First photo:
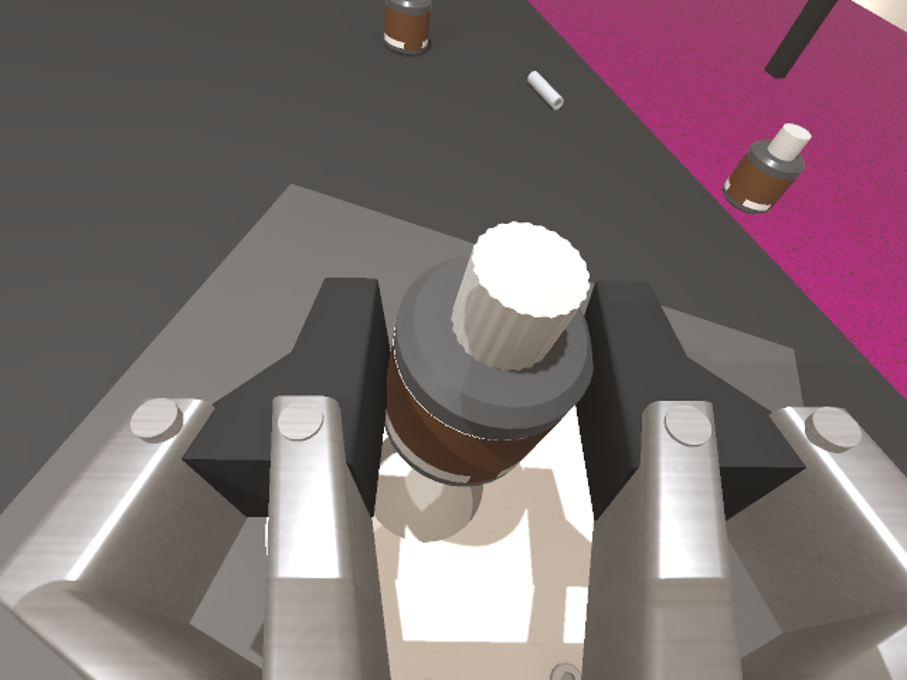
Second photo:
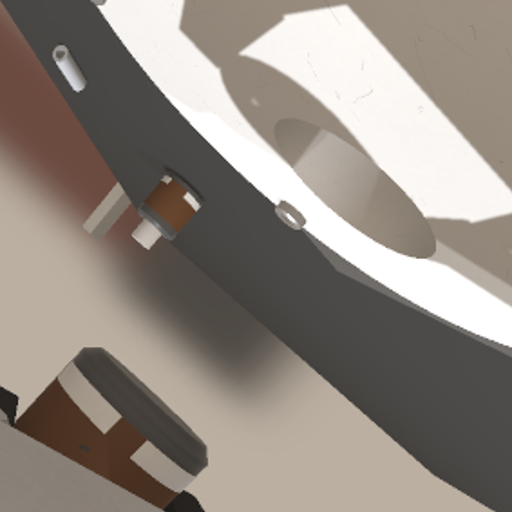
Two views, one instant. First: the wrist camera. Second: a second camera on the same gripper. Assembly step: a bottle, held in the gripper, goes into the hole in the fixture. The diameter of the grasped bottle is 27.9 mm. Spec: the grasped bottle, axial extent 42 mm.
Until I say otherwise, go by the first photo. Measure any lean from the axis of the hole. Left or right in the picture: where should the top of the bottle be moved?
Left
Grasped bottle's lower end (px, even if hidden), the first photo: (457, 413)
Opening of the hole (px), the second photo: (350, 191)
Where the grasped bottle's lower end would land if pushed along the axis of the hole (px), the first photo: (430, 491)
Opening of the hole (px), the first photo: (424, 480)
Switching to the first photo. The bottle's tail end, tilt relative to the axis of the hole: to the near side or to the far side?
Near side
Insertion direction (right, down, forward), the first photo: [-0.16, 0.58, 0.80]
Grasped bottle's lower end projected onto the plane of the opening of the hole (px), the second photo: (352, 183)
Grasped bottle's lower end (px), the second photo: (153, 396)
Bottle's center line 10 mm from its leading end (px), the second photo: (111, 440)
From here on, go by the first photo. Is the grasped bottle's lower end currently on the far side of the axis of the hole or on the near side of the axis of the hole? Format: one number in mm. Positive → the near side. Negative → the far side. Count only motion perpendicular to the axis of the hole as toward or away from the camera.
2
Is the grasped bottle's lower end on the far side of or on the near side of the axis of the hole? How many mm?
2 mm to the near side
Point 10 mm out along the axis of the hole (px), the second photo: (301, 244)
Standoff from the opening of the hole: 42 mm
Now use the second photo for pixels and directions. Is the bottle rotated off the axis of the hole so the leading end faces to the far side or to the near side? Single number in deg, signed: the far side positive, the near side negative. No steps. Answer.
5
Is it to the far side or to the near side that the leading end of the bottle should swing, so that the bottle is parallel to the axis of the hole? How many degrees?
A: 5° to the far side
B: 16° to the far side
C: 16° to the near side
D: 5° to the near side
D
